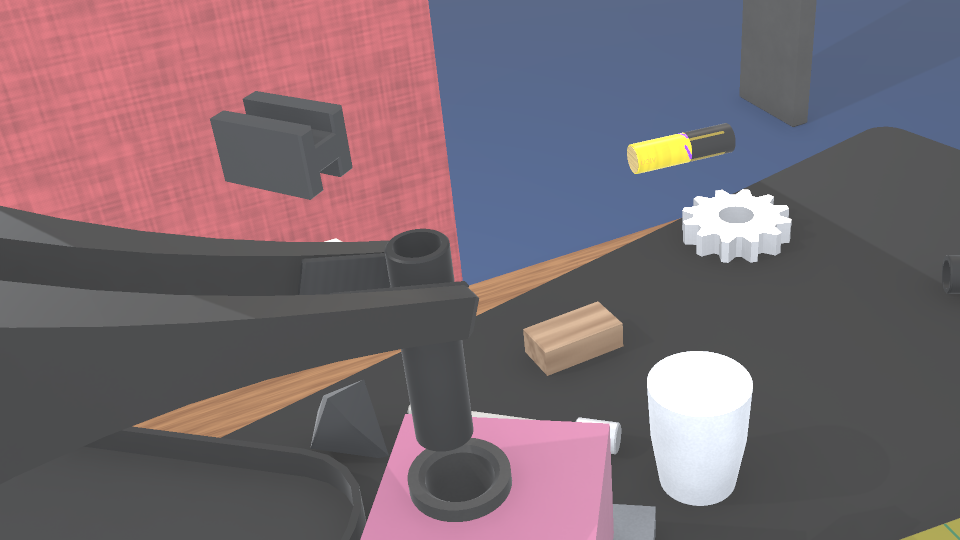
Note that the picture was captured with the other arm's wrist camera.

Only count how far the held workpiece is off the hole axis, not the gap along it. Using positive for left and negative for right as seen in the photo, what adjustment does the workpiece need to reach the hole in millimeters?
-2.1 mm
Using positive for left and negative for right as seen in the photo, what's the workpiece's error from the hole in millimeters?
+2.1 mm
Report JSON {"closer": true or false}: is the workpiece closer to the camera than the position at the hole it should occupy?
{"closer": false}
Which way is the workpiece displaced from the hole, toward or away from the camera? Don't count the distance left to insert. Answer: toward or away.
away
